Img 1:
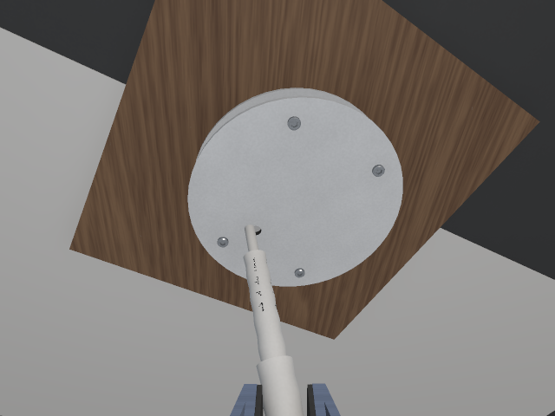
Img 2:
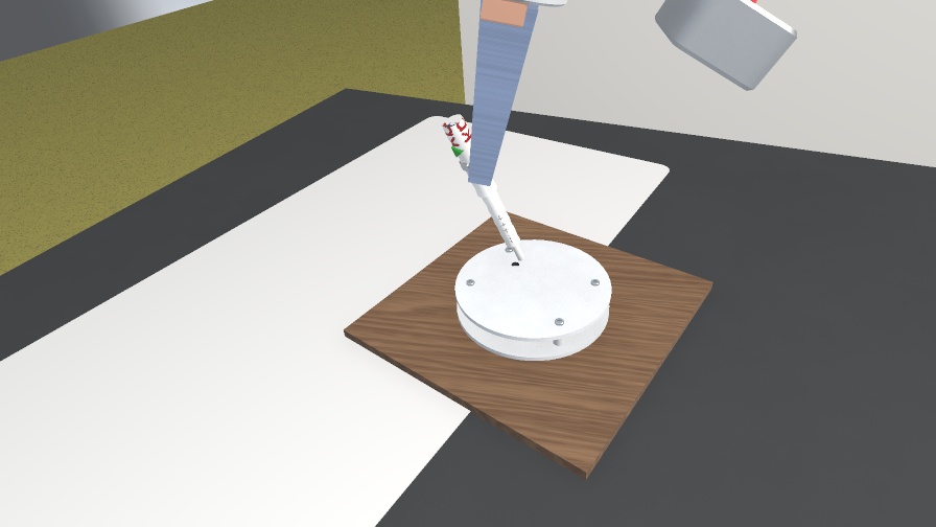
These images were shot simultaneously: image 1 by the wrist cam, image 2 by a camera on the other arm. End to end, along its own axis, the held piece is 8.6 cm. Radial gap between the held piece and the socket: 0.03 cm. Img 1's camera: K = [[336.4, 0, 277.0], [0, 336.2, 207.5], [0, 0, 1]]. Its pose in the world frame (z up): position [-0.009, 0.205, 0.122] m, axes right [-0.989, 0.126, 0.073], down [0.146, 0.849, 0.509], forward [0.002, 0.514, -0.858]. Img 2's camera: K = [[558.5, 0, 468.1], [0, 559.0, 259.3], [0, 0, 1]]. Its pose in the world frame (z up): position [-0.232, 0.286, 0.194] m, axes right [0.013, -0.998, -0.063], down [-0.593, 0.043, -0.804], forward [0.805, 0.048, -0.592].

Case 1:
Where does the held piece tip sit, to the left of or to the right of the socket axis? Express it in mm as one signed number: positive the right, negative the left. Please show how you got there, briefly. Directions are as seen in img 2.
Leading end at (521, 258), socket at (515, 264)
Gap along the axis ≈ 2.3 mm
Pushed straight in, it lands at (521, 262)
Its miss has a component of 6.0 px to the right
Scale that way ≈ 1.93 px/mm
Offset = 6.0 / 1.93 = 3.1 mm
Answer: 3.1
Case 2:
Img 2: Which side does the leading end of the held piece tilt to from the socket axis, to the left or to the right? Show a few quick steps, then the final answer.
Leading end at (521, 258)
50 mm back along its center line: (484, 184)
If it were straight, that would be at (520, 172)
The difference has a component of 36.3 px to the left
At about 2.15 px/mm, that's 36.3 / 2.15 = 16.9 mm
Its back end leans asin(16.9 / 50) = 20° that way, so its leading end points to the right
Answer: right
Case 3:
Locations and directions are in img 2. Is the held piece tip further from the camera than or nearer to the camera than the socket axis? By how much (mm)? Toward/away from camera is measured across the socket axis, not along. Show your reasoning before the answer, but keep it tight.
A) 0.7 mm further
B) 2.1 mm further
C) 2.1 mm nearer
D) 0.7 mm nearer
Img 2: leading end at (521, 258), socket at (515, 264)
Img 1: leading end at (249, 227), socket at (255, 230)
Let g be the gap along the axis, d the offset away from img 2's camera, and s the offset to the right in img 2
s ≈ 3.1 mm
In img 2 it looks 3.0 mm out along the axis: 0.8 g + 0.6 d = 3.0
In img 1 it looks -2.3 mm across the axis (right is positive): -1.0 d - 0.08 s = -2.3
Solving: g = 2.2 mm, d = 2.1 mm
Answer: B
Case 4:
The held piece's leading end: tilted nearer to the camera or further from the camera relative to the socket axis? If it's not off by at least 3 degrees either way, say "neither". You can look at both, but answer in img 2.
further
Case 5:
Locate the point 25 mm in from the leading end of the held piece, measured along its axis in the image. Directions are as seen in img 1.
(261, 290)
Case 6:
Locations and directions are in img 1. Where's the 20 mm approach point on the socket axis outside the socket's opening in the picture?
(256, 266)
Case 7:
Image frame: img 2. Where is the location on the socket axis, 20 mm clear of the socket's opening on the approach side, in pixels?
(514, 232)
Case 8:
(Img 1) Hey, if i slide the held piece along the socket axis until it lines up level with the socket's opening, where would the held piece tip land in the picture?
(249, 224)
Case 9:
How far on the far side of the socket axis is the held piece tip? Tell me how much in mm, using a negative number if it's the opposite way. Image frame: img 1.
-2.9
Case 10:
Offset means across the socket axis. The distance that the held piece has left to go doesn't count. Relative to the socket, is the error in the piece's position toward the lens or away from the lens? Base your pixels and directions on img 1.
Toward the lens
